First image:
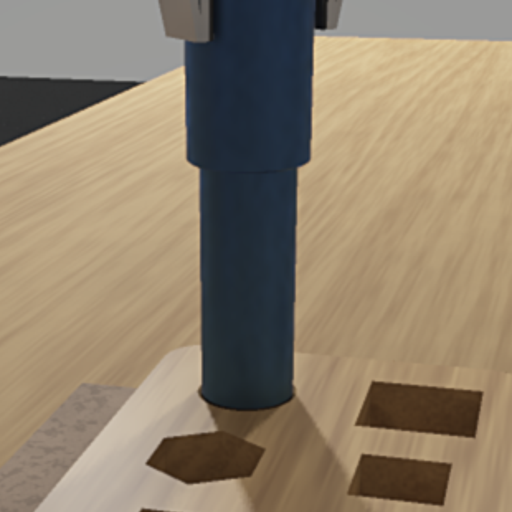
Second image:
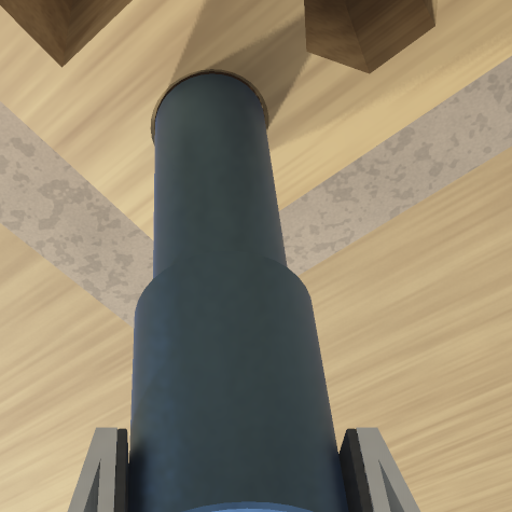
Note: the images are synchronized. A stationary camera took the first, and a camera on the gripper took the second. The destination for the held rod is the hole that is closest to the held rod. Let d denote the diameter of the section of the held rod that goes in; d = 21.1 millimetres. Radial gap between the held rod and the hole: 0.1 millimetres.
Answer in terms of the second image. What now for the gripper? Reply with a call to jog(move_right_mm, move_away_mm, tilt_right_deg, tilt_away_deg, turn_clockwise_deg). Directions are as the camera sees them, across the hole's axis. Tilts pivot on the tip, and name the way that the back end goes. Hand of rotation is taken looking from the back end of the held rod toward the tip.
jog(0.0, 0.1, 0, 0, 0)
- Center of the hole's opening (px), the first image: (247, 390)
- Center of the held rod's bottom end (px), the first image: (247, 390)
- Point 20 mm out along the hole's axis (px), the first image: (247, 308)
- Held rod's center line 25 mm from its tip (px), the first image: (247, 286)
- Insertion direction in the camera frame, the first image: [0.01, 0.92, 0.40]
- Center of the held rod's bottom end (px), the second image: (209, 127)
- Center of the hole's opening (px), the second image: (209, 127)
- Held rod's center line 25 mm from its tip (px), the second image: (215, 205)
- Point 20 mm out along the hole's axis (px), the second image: (214, 188)
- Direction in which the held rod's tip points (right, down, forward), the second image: [0.00, -0.78, 0.62]
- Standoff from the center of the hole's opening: 0 mm
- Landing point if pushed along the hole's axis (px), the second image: (209, 126)
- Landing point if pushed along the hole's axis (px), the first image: (247, 391)
